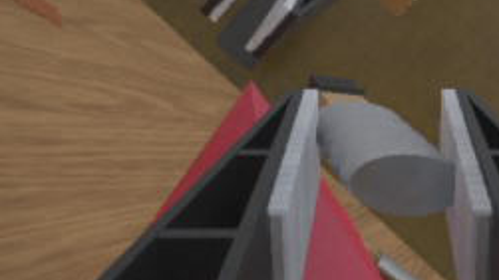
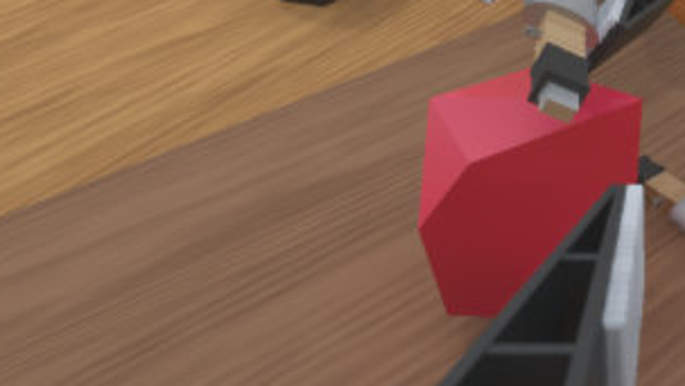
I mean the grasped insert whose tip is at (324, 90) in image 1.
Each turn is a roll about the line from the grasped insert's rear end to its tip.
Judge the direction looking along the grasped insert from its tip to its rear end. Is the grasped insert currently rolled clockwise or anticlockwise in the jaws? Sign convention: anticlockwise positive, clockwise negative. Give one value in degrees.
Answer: 10
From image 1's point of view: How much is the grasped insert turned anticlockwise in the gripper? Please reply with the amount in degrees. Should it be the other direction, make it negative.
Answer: -10
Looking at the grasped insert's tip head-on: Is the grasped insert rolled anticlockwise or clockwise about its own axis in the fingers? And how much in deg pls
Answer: Anticlockwise, 10 deg
